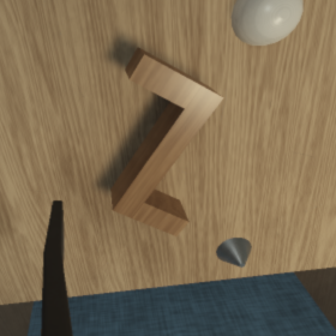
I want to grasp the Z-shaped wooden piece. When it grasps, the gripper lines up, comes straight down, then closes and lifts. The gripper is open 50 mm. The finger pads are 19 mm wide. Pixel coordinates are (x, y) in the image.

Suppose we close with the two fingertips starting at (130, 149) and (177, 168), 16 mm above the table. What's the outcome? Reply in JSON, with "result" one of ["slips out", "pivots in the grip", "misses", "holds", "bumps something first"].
{"result": "holds"}
